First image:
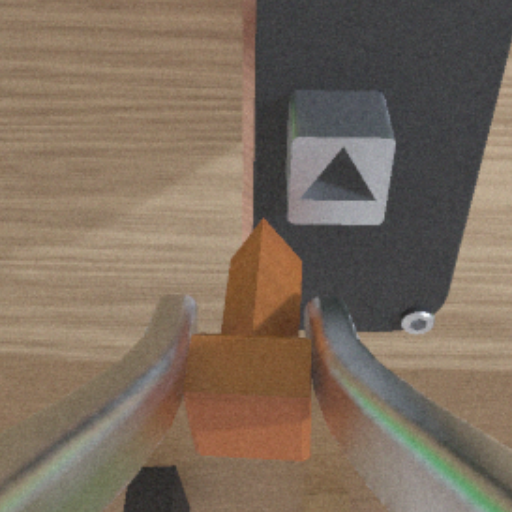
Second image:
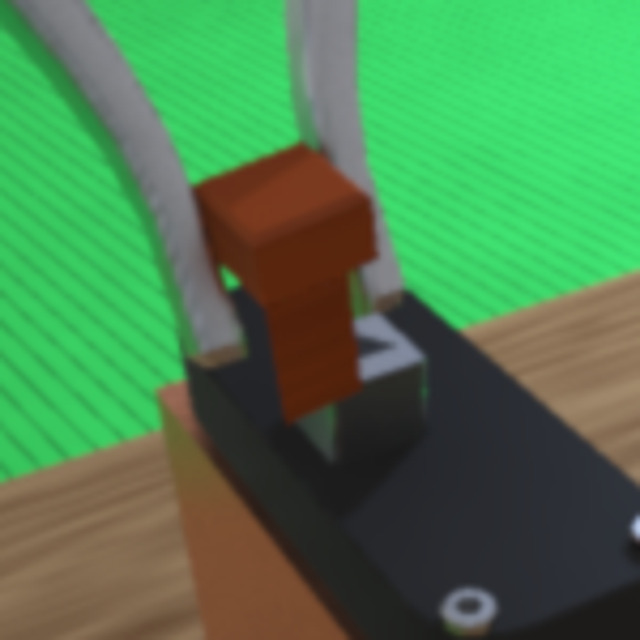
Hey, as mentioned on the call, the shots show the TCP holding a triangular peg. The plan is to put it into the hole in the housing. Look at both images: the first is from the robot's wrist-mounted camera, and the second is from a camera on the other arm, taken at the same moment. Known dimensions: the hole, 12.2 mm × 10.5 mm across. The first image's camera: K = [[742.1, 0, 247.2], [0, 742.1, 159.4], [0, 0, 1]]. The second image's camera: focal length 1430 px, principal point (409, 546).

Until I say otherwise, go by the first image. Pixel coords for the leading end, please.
(265, 245)

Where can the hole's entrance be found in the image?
(339, 183)

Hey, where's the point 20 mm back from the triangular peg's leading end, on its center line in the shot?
(255, 354)

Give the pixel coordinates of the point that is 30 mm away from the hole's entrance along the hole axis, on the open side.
(360, 340)

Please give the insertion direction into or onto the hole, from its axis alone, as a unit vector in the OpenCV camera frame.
[0.02, -0.61, 0.79]

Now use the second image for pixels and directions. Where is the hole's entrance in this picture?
(350, 347)

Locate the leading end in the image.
(312, 395)

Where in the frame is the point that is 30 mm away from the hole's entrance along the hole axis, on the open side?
(330, 145)

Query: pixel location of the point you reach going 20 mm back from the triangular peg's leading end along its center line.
(292, 269)

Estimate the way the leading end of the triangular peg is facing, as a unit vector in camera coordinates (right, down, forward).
[0.07, 0.69, 0.72]

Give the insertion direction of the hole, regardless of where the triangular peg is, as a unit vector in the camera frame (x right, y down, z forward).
[0.06, 0.77, 0.63]

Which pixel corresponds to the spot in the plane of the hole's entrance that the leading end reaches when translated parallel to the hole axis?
(313, 409)

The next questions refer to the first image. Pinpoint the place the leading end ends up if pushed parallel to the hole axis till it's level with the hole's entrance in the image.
(265, 235)

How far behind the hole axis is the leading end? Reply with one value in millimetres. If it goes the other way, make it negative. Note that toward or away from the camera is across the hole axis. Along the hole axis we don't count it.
10

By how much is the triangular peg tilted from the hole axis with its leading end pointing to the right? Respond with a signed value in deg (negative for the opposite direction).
5

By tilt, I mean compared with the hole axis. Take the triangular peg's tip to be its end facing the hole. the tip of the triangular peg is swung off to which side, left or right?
right

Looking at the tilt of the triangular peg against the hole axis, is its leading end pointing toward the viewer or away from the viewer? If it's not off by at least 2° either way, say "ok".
toward

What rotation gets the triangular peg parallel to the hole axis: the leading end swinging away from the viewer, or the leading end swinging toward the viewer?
away

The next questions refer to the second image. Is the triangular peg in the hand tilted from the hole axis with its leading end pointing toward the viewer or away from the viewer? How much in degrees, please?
7° away

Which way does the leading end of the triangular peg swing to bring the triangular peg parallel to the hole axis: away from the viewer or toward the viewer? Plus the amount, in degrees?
7° toward
